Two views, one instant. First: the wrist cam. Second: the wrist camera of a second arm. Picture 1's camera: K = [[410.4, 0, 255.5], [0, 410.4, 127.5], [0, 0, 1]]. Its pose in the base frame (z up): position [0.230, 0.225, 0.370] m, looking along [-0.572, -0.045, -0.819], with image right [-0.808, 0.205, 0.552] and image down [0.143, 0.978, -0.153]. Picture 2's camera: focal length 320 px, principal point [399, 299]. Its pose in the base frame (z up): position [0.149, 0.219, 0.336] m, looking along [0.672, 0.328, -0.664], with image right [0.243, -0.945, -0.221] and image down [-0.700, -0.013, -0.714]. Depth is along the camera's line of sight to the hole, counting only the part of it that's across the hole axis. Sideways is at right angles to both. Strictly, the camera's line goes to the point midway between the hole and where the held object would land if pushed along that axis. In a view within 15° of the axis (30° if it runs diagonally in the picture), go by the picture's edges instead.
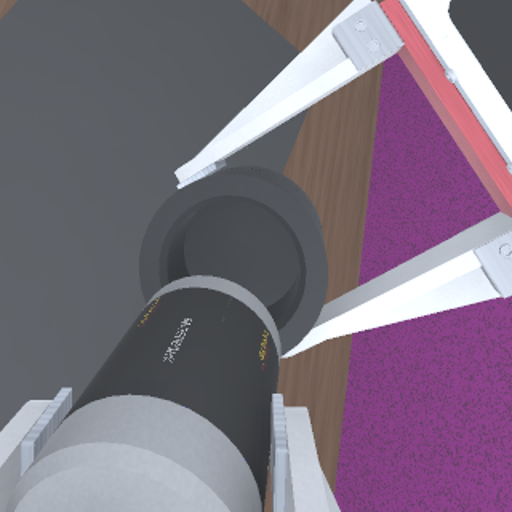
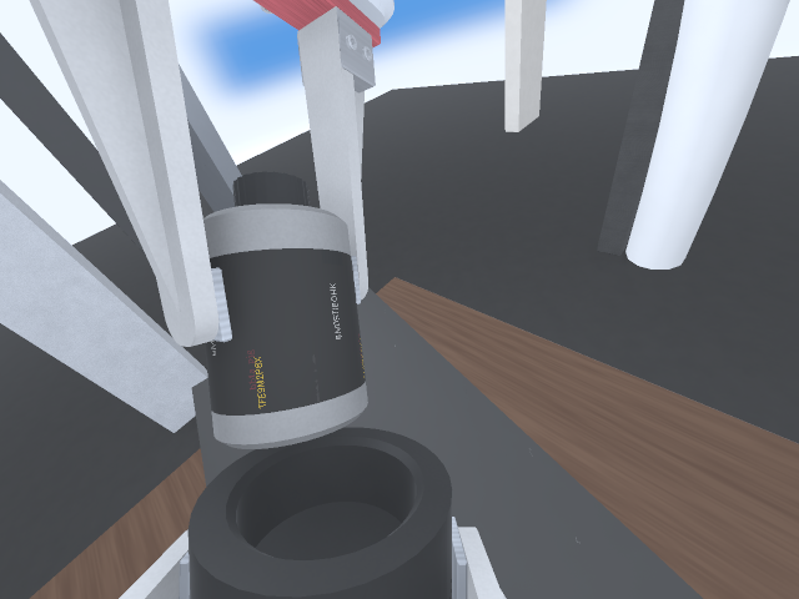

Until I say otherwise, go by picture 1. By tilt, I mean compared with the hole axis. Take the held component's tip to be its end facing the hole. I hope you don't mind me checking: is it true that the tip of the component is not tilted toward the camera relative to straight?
No
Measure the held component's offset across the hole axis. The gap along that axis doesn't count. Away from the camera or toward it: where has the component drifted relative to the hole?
Away from it
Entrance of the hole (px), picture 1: [230, 270]
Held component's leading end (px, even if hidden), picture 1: [209, 340]
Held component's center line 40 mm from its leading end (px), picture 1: [160, 466]
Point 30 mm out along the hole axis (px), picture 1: [208, 309]
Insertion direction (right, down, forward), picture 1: [0.13, 0.02, 0.99]
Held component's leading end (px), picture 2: [297, 419]
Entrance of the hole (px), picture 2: [331, 480]
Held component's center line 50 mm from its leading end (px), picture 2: [279, 254]
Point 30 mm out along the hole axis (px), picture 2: [329, 365]
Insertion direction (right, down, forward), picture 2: [0.00, 1.00, 0.05]
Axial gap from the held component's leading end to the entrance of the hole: 10.5 mm
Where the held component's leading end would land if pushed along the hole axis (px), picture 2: [297, 454]
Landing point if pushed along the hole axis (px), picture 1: [217, 324]
